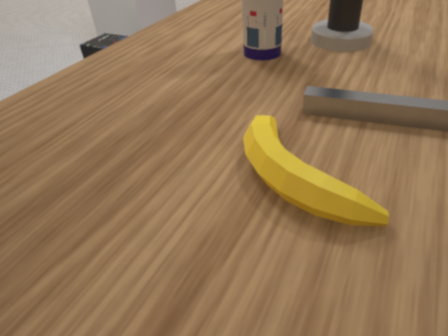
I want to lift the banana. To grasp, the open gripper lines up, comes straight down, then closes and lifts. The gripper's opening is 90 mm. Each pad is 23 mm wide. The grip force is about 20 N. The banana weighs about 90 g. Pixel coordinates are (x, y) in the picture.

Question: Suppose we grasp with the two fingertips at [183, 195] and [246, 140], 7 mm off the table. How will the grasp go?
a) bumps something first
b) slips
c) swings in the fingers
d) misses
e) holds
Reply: a
